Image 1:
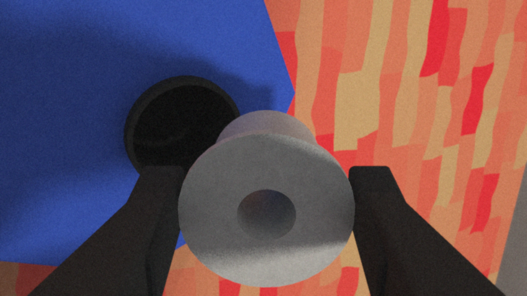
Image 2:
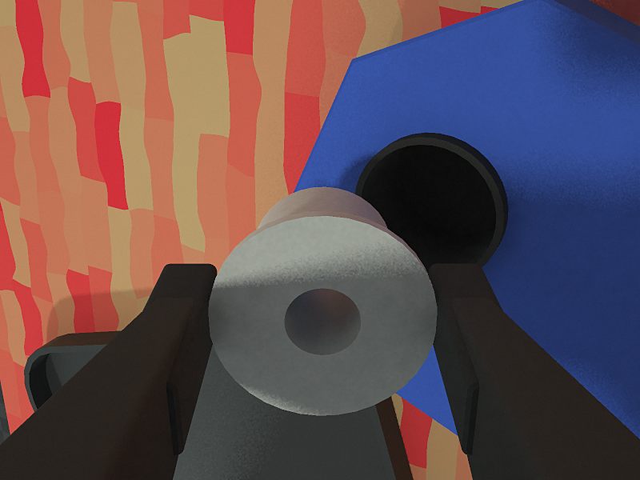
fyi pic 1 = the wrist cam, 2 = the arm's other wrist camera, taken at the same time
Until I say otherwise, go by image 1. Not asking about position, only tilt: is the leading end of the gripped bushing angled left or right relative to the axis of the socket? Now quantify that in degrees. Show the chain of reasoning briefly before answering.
Leading end at [266, 160]
20 mm back along its center line: [266, 203]
If it were straight, that would be at [308, 199]
The difference has a component of 39.1 px left
At about 4.58 px/mm, that's 39.1 / 4.58 = 8.5 mm
Its rear end leans asin(8.5 / 20) = 25° that way, so its leading end points right
So: 25 degrees right

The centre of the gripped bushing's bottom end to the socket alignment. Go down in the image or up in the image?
Down
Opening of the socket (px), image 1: [187, 137]
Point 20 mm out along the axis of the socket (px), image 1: [213, 168]
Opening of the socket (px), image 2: [425, 213]
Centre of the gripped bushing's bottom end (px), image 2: [322, 252]
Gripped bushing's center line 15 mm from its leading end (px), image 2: [322, 291]
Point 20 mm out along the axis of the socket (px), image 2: [391, 249]
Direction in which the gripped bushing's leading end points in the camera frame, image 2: [0.00, -0.40, 0.92]
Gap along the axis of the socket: 23.9 mm
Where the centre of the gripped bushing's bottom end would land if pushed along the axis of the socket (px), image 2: [371, 210]
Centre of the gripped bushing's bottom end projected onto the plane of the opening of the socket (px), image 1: [228, 125]
